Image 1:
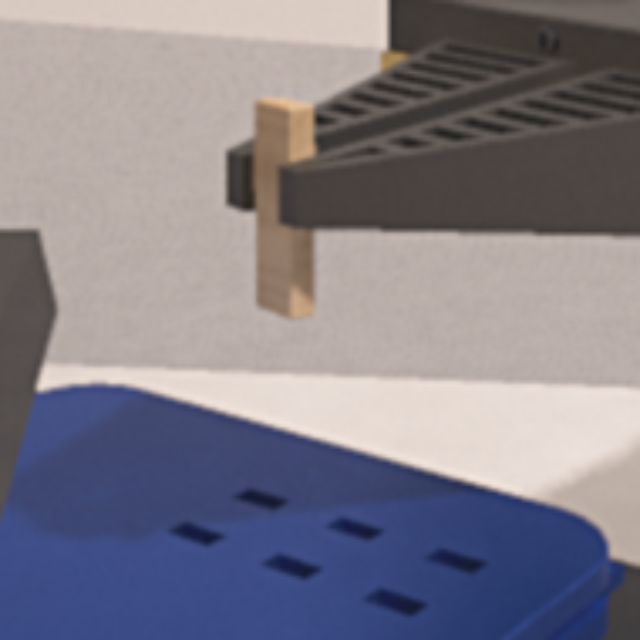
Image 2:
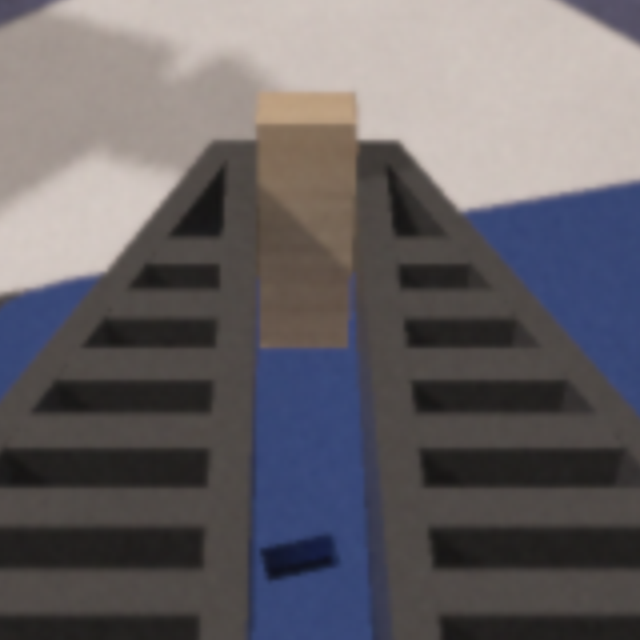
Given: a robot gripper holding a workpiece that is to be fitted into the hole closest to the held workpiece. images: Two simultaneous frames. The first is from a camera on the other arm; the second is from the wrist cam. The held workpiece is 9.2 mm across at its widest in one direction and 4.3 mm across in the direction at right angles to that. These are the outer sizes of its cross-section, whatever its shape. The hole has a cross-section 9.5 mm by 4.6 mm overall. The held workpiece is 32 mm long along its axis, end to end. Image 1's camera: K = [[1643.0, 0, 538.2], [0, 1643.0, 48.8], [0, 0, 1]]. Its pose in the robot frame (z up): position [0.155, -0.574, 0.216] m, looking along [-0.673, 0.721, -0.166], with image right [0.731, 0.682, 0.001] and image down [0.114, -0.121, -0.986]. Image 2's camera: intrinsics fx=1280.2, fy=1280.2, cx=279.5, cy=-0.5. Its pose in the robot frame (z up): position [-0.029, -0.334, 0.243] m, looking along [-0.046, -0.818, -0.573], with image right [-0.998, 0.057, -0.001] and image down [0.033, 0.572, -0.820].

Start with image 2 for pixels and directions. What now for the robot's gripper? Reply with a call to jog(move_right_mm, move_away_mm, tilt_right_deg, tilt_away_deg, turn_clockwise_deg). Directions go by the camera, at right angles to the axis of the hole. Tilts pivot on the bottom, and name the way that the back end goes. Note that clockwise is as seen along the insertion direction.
jog(0.0, 0.0, 0, 1, -13)
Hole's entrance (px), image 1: [291, 566]
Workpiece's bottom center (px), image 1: [285, 311]
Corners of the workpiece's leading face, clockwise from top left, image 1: [256, 307], [279, 301], [314, 315], [291, 321]
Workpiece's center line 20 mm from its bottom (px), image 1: [284, 183]
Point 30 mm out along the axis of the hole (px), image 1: [287, 383]
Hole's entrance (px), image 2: [300, 557]
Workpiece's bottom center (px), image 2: [303, 334]
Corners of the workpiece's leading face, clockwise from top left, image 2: [260, 318], [345, 318], [347, 351], [260, 351]
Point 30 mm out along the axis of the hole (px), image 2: [302, 404]
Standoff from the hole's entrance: 41.6 mm
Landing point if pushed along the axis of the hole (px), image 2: [300, 557]
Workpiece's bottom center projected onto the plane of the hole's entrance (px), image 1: [291, 566]
